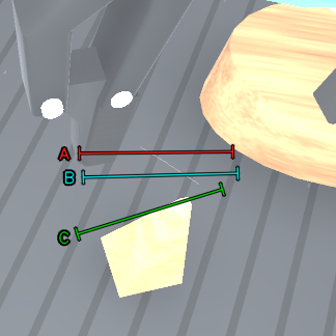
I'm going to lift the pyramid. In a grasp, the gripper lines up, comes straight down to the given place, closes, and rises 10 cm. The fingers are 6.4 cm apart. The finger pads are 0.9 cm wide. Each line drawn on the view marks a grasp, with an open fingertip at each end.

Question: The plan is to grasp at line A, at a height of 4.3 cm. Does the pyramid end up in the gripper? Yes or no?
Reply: No
